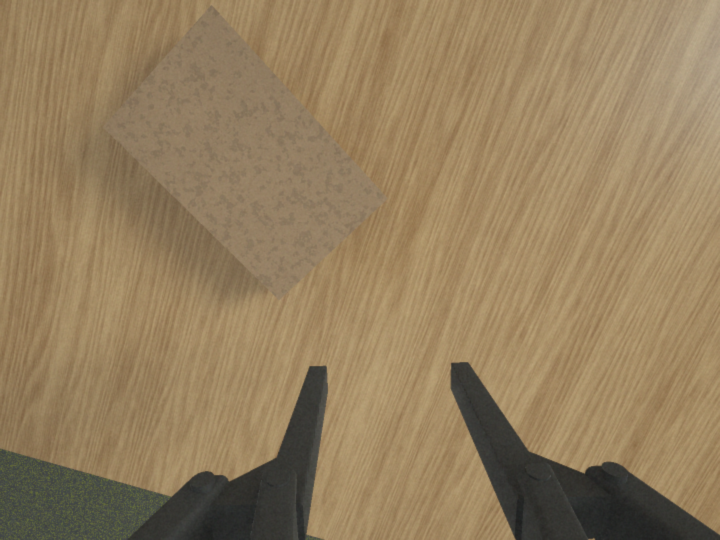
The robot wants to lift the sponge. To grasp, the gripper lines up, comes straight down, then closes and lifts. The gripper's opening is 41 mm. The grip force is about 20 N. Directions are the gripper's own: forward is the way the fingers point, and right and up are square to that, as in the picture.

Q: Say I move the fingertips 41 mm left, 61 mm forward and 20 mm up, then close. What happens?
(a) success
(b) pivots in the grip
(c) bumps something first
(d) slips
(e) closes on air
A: d
